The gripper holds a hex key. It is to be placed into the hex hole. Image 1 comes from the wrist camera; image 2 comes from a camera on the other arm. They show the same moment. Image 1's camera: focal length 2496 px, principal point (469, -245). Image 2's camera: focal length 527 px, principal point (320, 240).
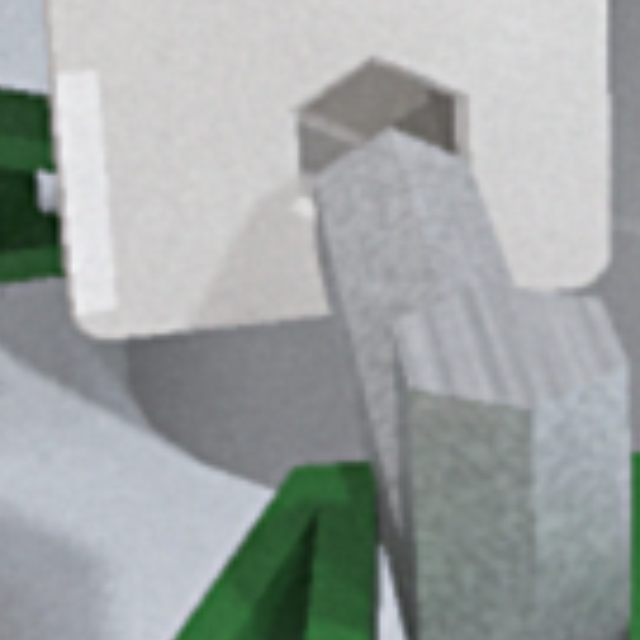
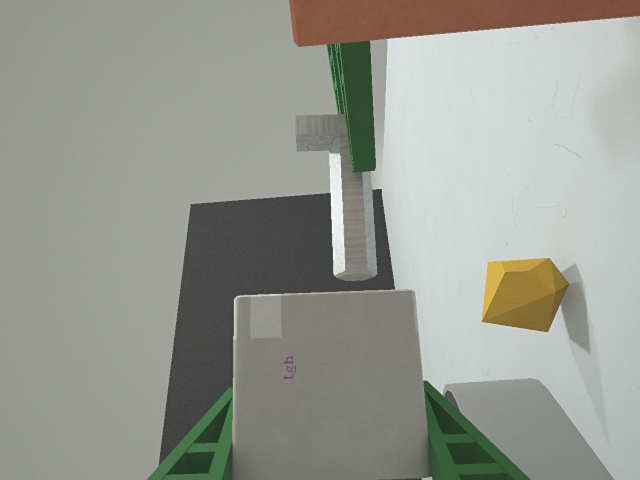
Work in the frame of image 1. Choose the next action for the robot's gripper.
It's lined up and straight, so push it straight in.
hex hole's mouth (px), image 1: (379, 152)
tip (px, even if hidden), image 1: (391, 204)
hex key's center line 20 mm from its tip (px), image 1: (449, 398)
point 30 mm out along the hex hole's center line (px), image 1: (464, 434)
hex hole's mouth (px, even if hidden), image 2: (357, 306)
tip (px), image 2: (355, 277)
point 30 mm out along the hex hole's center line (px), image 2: (350, 182)
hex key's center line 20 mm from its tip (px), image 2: (351, 195)
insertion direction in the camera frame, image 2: [0.03, 0.96, -0.29]
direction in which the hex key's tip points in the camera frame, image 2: [0.03, 0.96, -0.29]
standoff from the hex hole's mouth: 6.6 mm
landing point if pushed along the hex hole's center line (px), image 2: (357, 306)
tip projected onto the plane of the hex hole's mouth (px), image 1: (375, 152)
